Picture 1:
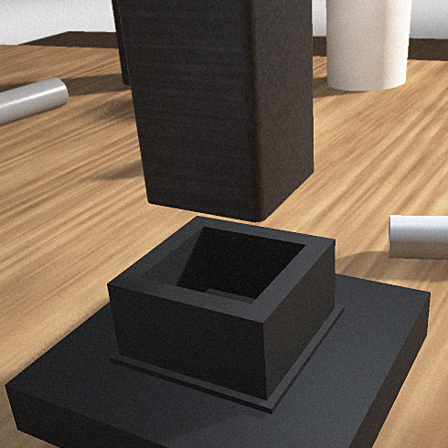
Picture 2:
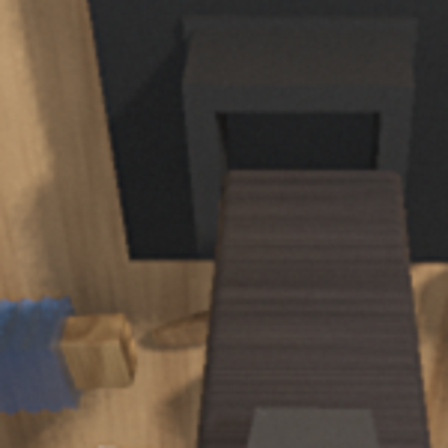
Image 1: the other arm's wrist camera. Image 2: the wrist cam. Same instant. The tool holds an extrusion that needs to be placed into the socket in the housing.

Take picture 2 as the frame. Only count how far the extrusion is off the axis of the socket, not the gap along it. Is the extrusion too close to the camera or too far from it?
Too close
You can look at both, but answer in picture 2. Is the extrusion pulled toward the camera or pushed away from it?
pulled
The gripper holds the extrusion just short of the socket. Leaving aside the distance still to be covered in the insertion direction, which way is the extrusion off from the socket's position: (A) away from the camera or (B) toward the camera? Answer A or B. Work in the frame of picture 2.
B
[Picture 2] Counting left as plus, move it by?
2.6 mm
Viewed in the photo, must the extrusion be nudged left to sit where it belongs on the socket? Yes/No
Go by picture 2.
Yes
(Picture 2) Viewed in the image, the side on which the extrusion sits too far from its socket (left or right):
Right
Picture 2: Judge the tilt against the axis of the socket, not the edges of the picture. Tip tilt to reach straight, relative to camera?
2° away from the camera.
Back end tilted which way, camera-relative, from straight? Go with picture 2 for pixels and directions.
Away from the camera.
